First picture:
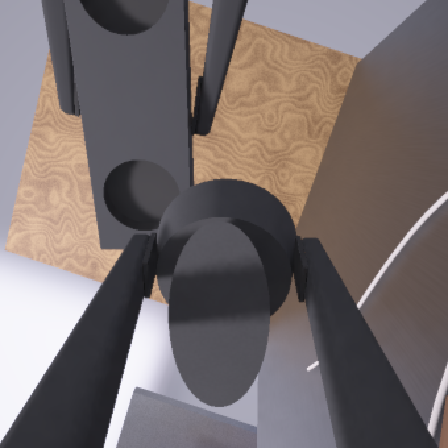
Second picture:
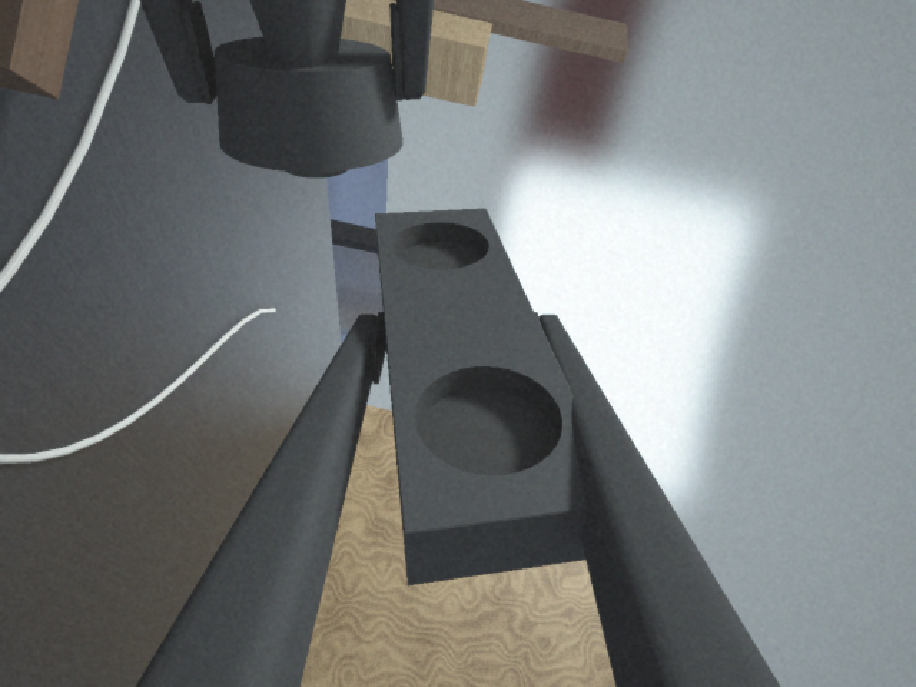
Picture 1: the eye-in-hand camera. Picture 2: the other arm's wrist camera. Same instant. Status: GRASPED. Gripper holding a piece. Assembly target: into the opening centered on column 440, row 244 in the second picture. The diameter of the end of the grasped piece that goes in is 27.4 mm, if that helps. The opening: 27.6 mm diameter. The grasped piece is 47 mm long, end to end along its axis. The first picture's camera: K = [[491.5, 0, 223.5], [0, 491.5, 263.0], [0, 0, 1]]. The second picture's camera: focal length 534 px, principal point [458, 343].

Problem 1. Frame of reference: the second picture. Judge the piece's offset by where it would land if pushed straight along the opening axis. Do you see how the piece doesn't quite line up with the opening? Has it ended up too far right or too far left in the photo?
It's ended up too far left.
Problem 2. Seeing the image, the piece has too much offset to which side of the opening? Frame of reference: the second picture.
The left
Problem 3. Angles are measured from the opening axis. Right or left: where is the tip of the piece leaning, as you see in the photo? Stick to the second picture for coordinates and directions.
left
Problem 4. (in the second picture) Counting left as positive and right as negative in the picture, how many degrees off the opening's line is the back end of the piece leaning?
-2°
